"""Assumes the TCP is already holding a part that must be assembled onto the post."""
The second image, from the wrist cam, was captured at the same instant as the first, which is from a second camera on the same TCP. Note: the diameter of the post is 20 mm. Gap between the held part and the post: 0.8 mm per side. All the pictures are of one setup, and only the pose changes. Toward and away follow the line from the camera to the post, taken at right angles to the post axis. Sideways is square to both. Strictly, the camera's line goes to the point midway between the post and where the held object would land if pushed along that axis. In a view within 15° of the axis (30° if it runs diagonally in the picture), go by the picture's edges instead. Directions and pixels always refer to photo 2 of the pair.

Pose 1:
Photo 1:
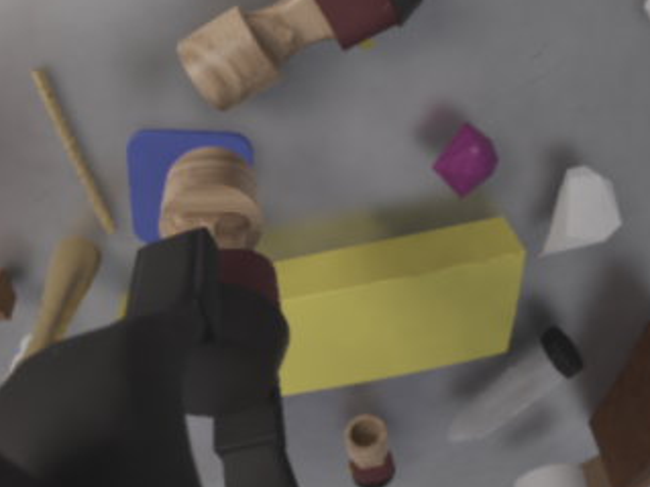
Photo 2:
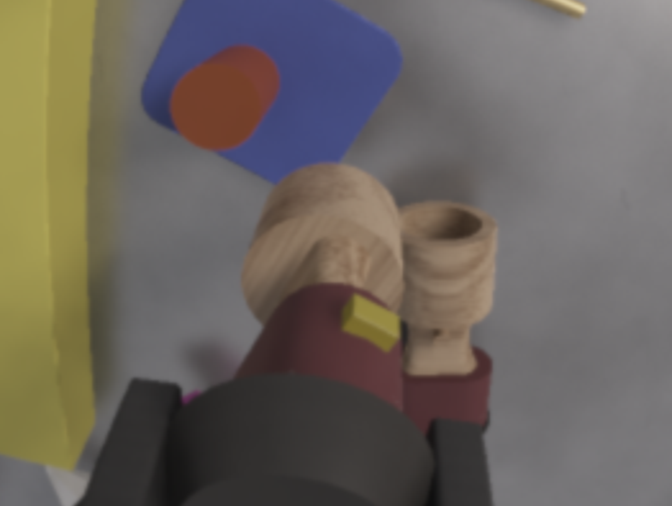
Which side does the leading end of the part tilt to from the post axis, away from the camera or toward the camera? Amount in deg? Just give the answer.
toward, 3°
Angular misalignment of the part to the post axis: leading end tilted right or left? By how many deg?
left, 1°
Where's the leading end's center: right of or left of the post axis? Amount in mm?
right, 32.8 mm
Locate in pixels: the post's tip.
(215, 108)
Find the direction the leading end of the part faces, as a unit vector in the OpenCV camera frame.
[0.07, -0.70, 0.71]

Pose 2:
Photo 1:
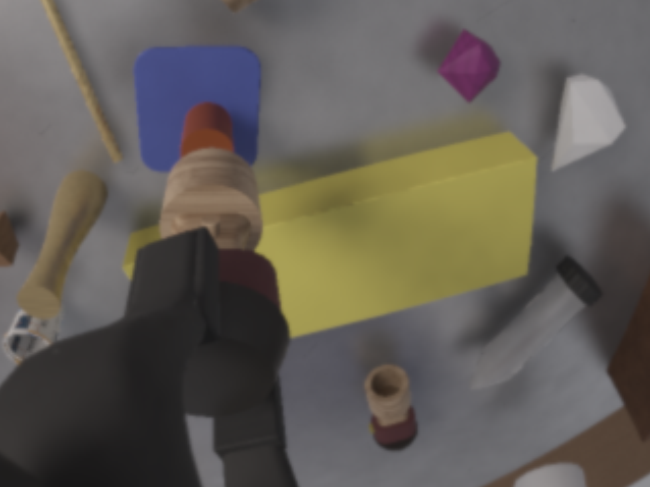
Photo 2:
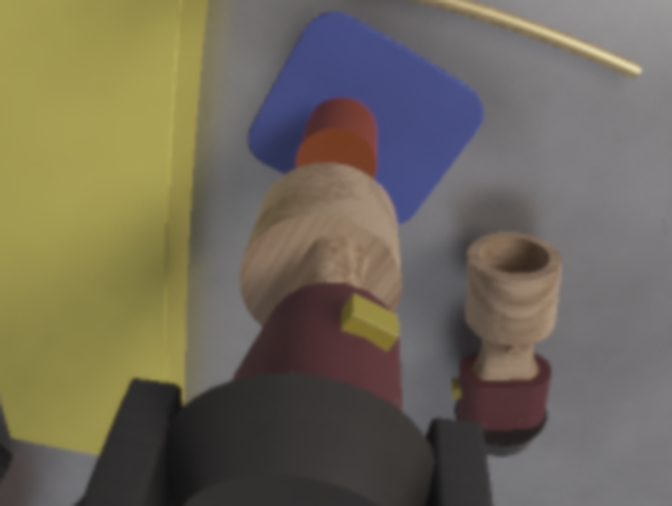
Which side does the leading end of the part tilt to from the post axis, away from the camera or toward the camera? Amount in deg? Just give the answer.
0°
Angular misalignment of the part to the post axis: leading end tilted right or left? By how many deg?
left, 1°
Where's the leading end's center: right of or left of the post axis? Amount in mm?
0.0 mm
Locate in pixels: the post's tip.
(336, 165)
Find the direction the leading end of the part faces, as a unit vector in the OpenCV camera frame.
[0.06, -0.70, 0.71]

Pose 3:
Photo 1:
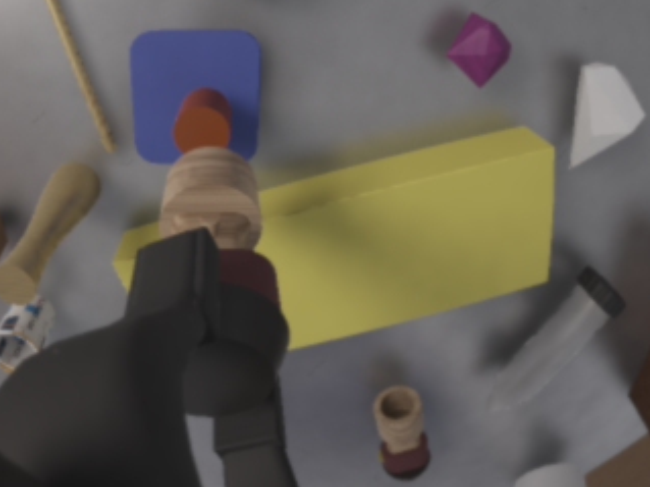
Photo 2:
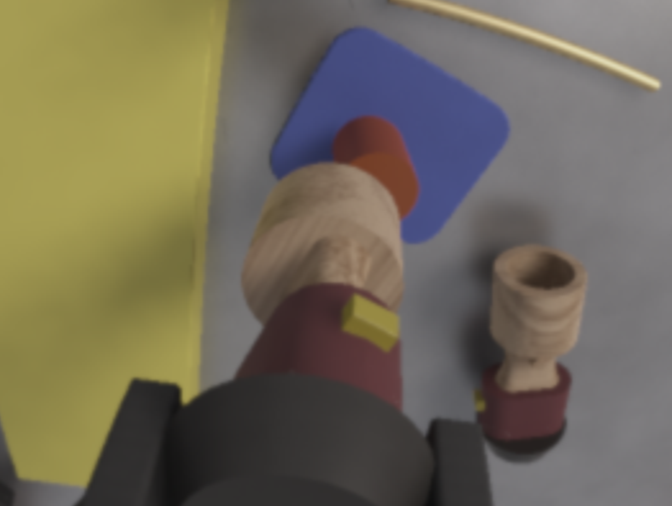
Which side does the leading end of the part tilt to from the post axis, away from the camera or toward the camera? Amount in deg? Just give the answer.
away, 1°
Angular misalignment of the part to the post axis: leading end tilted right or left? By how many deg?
right, 5°
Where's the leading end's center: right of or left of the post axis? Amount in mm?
left, 11.6 mm
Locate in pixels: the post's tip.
(377, 191)
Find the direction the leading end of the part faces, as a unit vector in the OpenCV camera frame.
[0.07, -0.70, 0.71]

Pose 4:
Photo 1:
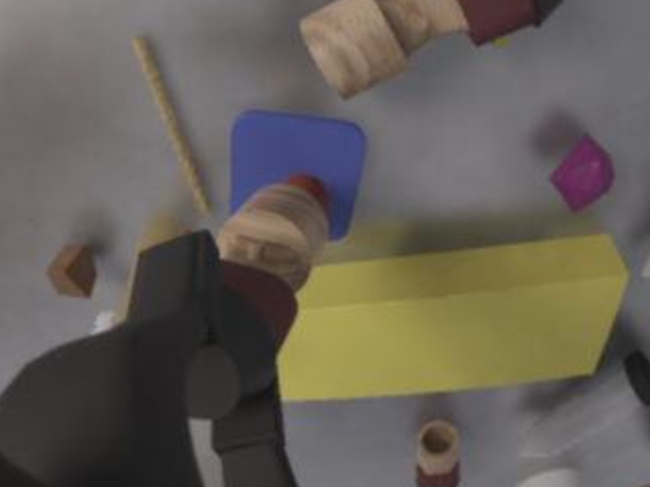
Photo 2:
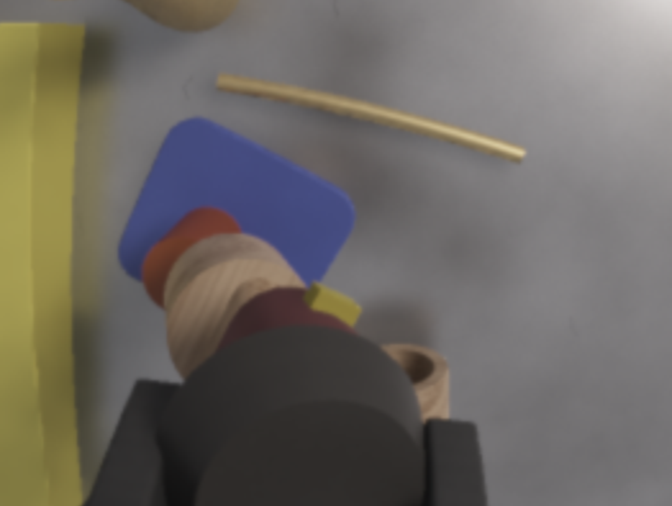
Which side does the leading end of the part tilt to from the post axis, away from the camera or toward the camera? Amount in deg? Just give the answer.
away, 13°
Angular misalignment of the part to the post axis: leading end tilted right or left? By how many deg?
left, 12°
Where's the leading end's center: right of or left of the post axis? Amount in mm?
right, 11.8 mm
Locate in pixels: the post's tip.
(181, 277)
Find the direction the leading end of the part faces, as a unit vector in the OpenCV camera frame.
[-0.26, -0.46, 0.85]

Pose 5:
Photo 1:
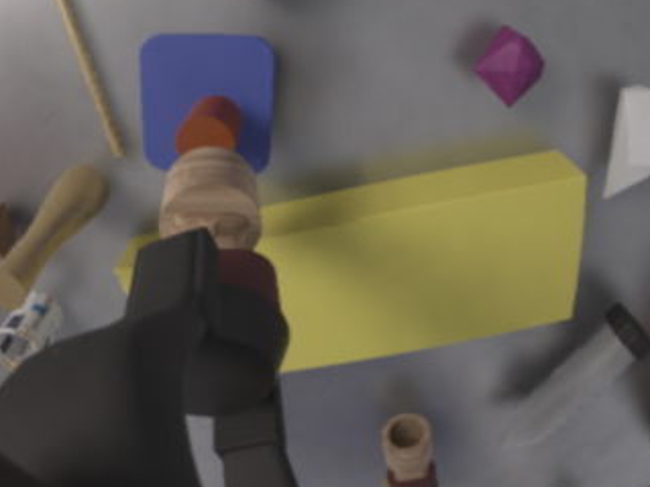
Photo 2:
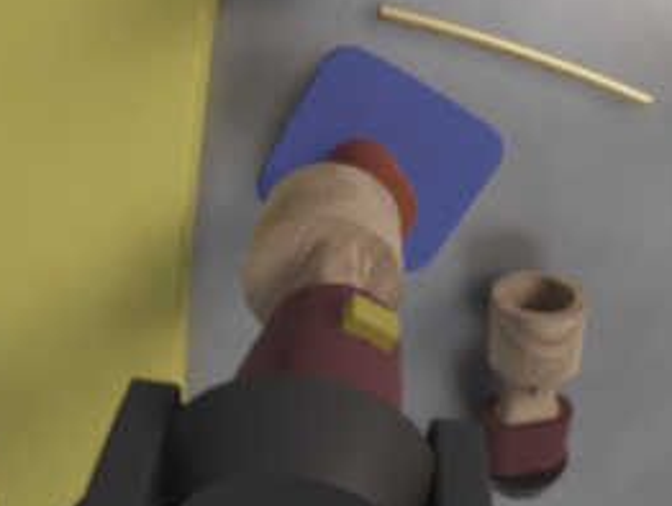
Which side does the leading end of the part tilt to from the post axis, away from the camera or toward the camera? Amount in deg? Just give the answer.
toward, 2°
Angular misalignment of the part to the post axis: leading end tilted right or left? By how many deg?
right, 9°
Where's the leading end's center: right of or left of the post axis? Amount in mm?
left, 10.2 mm
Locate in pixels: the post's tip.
(374, 211)
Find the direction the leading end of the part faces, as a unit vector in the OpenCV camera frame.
[0.07, -0.70, 0.71]

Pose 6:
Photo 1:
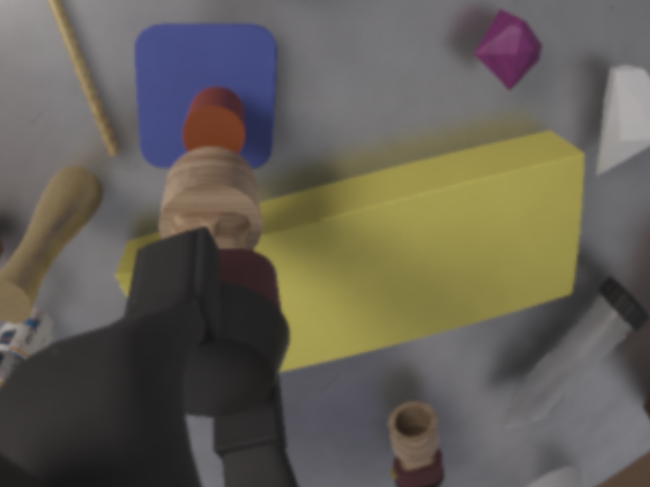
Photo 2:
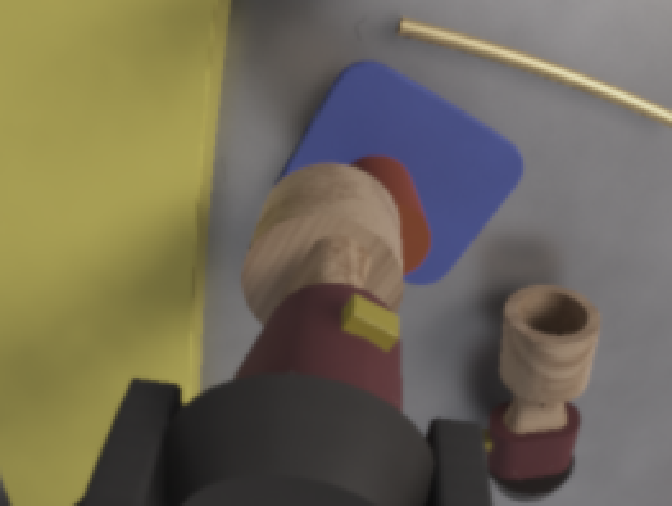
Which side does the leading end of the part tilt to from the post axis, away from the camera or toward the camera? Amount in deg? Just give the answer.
away, 1°
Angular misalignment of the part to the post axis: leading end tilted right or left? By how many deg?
right, 6°
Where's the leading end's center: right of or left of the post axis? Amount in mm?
left, 11.8 mm
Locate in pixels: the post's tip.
(387, 242)
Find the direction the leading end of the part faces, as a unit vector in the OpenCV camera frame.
[0.07, -0.70, 0.71]
